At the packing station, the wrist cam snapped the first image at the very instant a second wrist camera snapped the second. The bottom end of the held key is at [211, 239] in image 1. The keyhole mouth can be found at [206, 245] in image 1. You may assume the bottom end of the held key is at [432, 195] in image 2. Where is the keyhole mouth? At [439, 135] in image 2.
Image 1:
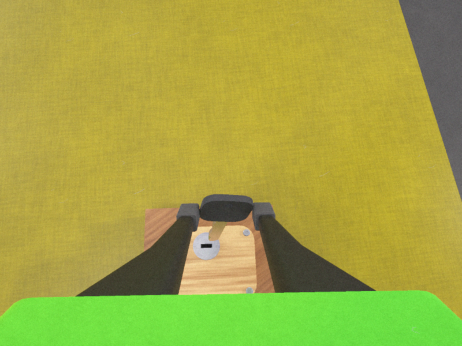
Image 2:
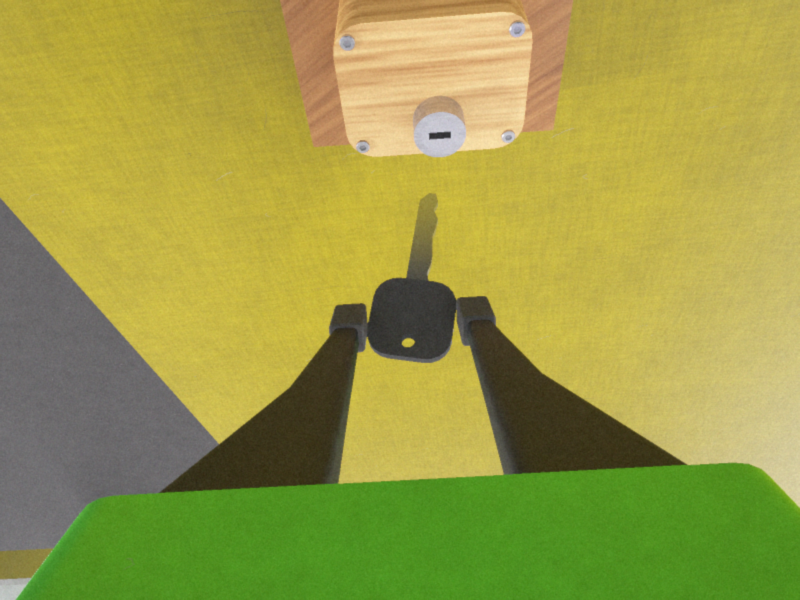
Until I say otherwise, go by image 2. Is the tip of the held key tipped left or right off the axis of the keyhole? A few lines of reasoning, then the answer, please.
Tip at [432, 195]
50 mm back along its center line: [408, 337]
If it were straight, that would be at [441, 317]
The difference has a component of 35.7 px left
At about 3.6 px/mm, that's 35.7 / 3.6 = 9.9 mm
Its tail end leans asin(9.9 / 50) = 11° that way, so its tip points right
Final answer: Right
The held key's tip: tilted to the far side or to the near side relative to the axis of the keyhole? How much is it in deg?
14° to the near side
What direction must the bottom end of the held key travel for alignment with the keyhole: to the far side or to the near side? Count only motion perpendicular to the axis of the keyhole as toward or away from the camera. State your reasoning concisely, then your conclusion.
Tip at [432, 195], keyhole at [439, 135]
Gap along the axis ≈ 30.5 mm
Pushed straight in, it lands at [428, 139]
Its miss has a component of 3.2 px to the far side
Scale that way ≈ 2.39 px/mm
Offset = 3.2 / 2.39 = 1.3 mm
Final answer: Near side
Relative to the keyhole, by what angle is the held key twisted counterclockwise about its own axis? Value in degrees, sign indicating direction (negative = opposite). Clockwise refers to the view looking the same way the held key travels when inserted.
-1
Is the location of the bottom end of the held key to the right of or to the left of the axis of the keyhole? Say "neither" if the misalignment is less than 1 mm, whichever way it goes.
Left
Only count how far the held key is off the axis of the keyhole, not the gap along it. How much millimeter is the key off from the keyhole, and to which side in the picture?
4.2 mm to the left
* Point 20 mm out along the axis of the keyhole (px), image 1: [205, 243]
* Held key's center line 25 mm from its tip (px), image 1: [218, 223]
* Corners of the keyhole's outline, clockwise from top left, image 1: [200, 243], [212, 243], [212, 247], [200, 248]
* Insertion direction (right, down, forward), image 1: [-0.03, 0.29, 0.96]
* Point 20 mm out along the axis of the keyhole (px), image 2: [443, 170]
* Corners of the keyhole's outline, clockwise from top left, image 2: [428, 132], [451, 131], [451, 138], [428, 139]
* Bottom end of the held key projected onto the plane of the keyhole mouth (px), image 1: [212, 243]
